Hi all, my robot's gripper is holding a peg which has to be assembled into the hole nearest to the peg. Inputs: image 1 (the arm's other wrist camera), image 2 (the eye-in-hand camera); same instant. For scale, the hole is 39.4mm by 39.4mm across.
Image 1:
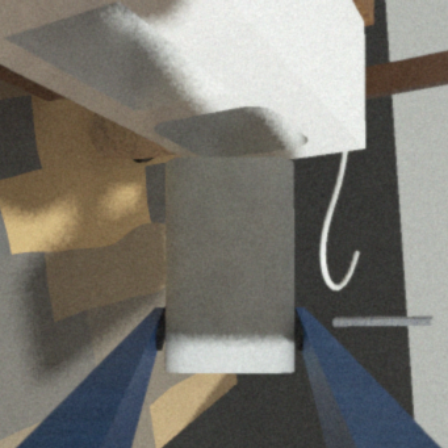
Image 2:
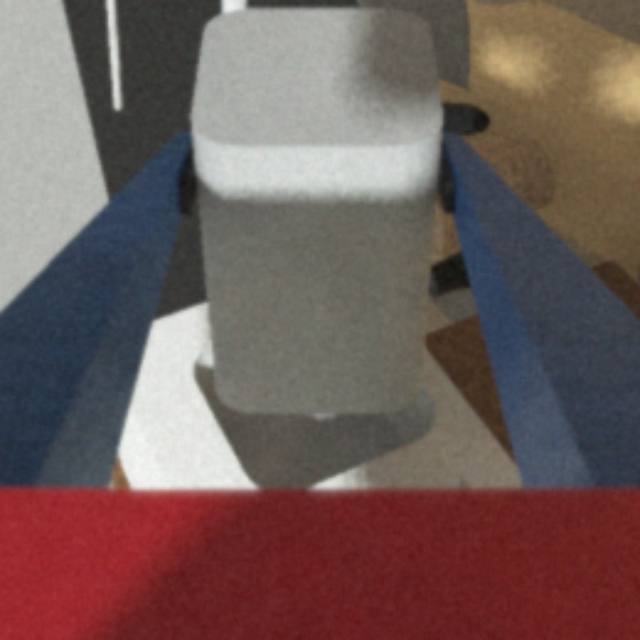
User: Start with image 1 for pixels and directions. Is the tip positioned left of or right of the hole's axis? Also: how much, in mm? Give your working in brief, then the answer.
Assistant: Tip at (229, 174), hole at (233, 135)
Gap along the axis ≈ 11.0 mm
Pushed straight in, it lands at (229, 140)
Its miss has a component of 3.3 px left
Scale that way ≈ 3.21 px/mm
Offset = 3.3 / 3.21 = 1.0 mm
Answer: left, 1.0 mm
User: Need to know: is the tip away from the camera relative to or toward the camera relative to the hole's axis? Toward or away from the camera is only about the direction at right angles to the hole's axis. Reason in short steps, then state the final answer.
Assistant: Image 1: tip at (229, 174), hole at (233, 135)
Image 2: tip at (317, 334), hole at (312, 388)
Let g be the gap along the axis, d the offset away from image 1's camera, and s the offset to the right in image 1
s ≈ -1.0 mm
In image 1 it looks 11.8 mm out along the axis: 0.95 g + 0.32 d = 11.8
In image 2 it looks 10.3 mm out along the axis: 0.63 g + 0.77 d + 0.01 s = 10.3
Solving: g = 10.9 mm, d = 4.5 mm
Answer: away
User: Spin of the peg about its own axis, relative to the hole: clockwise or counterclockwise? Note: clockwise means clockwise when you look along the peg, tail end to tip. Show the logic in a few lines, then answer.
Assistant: Across its tip, its midline runs from (169, 174) to (289, 174)
Matched to the hole, that would run from (178, 181) to (285, 167)
So it's rolled about 27° clockwise
Answer: clockwise
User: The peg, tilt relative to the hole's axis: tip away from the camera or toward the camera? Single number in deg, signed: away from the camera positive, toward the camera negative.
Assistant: 0
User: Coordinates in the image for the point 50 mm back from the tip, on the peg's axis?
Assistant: (229, 334)
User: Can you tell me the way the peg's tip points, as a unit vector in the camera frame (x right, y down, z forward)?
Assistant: [0.00, -1.00, 0.03]
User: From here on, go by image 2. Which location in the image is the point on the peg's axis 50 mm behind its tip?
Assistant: (317, 126)
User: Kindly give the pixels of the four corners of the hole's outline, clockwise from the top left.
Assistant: (180, 355), (353, 290), (453, 424), (263, 508)
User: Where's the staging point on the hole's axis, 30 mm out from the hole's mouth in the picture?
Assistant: (311, 279)
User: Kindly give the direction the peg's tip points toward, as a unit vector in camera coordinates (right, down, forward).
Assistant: [0.00, 0.78, 0.62]
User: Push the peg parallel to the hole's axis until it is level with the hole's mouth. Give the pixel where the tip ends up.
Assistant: (317, 371)
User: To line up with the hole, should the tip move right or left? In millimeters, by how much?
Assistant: left, 1.1 mm
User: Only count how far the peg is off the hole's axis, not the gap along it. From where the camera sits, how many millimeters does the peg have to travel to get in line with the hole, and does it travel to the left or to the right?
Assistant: 1.1 mm, to the left
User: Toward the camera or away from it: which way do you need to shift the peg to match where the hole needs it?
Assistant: Toward
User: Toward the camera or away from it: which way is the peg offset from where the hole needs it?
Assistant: Away
